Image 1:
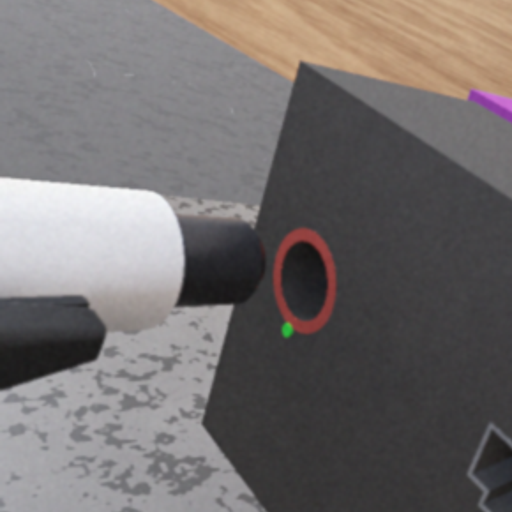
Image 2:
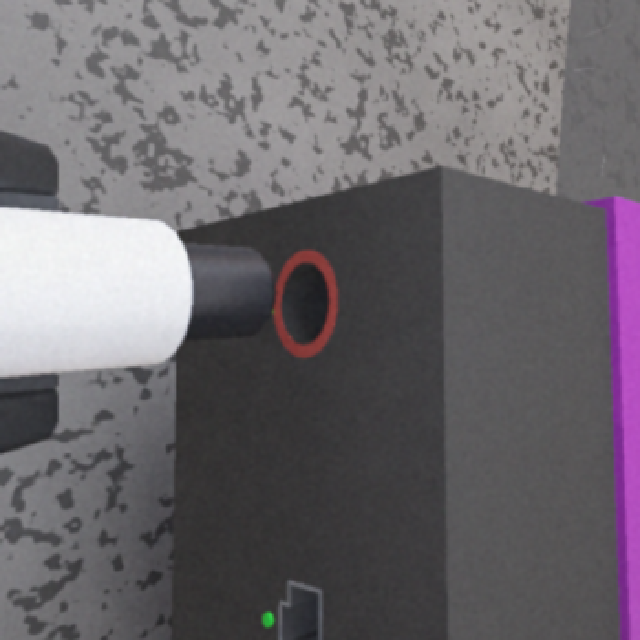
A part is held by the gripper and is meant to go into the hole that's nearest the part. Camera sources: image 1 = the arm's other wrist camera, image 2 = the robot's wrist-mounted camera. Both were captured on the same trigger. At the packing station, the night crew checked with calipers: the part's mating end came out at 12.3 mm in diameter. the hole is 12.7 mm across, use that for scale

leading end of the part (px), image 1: (247, 261)
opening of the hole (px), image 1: (303, 281)
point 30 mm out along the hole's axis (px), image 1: (77, 295)
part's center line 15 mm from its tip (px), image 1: (135, 260)
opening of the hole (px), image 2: (304, 303)
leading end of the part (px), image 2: (257, 292)
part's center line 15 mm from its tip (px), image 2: (141, 292)
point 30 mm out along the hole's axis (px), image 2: (71, 294)
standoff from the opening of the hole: 9.4 mm
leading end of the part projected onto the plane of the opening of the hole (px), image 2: (317, 295)
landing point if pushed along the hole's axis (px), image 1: (305, 259)

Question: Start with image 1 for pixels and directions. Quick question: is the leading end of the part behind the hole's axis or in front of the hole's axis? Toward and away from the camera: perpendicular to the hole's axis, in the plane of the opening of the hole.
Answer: in front

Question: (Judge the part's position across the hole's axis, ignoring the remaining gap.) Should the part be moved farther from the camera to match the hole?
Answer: Yes

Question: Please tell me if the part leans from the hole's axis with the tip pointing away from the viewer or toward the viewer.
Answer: away

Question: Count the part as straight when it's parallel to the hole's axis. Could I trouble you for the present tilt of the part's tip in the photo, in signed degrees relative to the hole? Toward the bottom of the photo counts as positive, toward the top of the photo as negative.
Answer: +2°

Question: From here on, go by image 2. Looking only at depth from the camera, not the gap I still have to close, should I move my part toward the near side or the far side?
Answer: Toward the far side.
